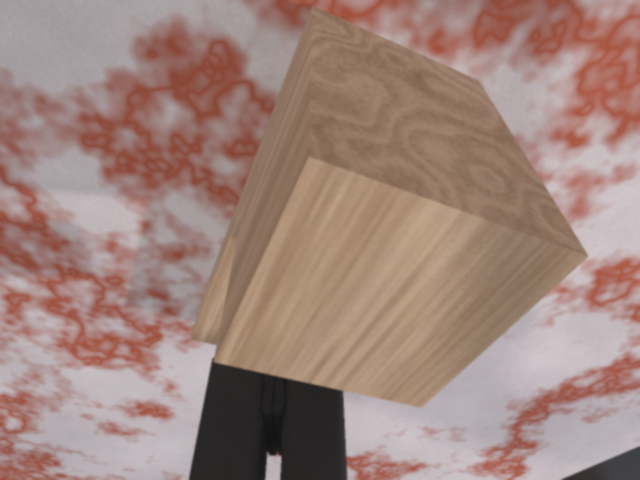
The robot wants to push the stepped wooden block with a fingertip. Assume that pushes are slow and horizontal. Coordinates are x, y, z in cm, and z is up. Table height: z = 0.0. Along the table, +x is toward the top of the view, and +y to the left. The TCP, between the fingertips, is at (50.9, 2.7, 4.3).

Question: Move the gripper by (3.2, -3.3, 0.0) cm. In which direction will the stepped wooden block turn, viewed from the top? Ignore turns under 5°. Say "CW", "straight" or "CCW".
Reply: CCW
